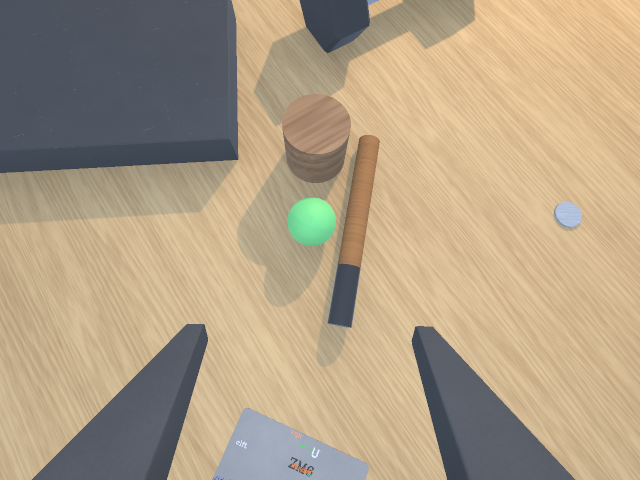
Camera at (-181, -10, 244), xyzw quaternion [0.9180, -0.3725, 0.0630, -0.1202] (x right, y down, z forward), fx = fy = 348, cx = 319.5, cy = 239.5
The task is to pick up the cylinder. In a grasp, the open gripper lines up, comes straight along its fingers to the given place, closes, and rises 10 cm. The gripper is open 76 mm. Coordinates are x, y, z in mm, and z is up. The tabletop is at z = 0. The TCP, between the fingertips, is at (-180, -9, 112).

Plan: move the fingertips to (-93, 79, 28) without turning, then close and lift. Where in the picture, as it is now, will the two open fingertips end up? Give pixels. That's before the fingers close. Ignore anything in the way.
(257, 148) and (367, 150)

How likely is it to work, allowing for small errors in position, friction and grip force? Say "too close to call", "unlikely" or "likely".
too close to call

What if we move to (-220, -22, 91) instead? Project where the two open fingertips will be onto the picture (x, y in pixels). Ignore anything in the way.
(161, 431) and (355, 431)

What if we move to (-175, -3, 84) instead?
(224, 314) and (393, 316)

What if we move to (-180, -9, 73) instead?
(230, 332) and (390, 334)

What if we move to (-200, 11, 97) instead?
(147, 332) and (335, 333)

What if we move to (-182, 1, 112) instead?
(183, 315) and (389, 317)

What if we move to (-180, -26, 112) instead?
(236, 366) and (448, 367)

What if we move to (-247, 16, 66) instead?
(87, 399) and (251, 399)

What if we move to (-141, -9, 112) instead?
(283, 260) and (477, 262)
